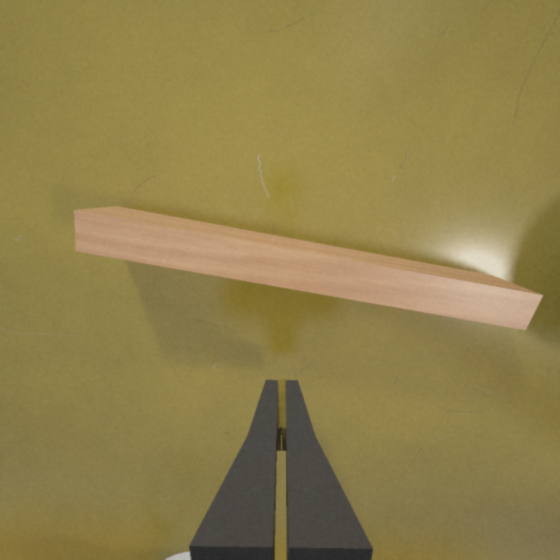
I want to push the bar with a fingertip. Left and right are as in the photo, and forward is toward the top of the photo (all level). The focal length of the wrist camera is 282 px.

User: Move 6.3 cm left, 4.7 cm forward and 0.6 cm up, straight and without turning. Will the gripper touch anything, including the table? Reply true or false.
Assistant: false

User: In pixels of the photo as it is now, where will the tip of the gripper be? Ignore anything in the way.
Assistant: [138, 307]

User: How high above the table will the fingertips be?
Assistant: 2.7 cm

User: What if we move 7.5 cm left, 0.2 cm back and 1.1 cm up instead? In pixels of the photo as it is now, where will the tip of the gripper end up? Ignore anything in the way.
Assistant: [124, 407]
